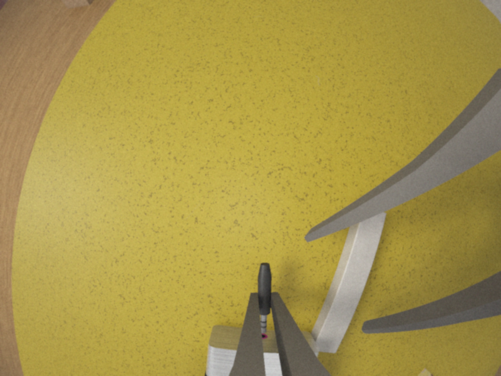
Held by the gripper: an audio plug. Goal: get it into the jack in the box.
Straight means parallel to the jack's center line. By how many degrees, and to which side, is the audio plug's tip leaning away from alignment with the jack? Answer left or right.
6 degrees, right

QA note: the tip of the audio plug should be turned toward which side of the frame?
Left

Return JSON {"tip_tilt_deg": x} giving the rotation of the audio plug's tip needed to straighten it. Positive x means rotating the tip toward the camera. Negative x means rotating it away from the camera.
{"tip_tilt_deg": 7}

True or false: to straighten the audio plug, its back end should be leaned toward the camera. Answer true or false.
false

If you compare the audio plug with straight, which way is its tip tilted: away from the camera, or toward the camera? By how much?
Away from the camera, 7 degrees
